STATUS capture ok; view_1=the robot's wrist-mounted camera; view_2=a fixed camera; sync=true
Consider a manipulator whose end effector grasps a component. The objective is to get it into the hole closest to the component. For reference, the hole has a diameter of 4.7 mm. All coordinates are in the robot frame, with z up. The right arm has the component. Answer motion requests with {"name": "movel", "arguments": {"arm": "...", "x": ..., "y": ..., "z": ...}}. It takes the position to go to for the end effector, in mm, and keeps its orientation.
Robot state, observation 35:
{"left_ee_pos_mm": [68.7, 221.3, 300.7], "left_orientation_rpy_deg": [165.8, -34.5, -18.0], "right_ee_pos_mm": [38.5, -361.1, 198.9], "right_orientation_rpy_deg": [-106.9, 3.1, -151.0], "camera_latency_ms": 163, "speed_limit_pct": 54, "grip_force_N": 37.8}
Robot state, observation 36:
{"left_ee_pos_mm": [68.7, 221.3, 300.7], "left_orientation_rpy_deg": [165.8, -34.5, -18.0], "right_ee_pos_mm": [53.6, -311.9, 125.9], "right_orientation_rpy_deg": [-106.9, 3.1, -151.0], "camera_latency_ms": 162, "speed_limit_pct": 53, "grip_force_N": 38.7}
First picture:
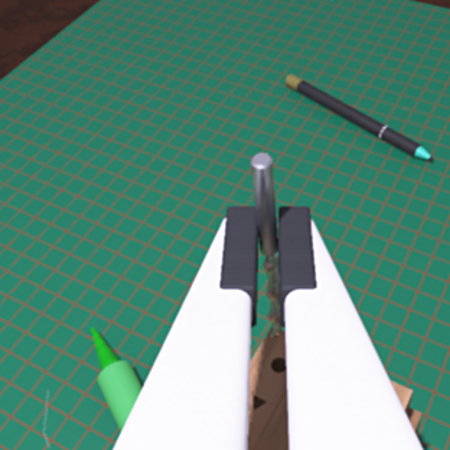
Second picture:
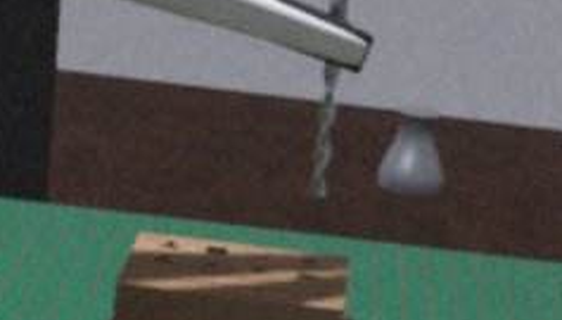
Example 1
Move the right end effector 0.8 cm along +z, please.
{"name": "movel", "arguments": {"arm": "right", "x": 53.6, "y": -311.9, "z": 133.9}}
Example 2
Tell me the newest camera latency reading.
162 ms
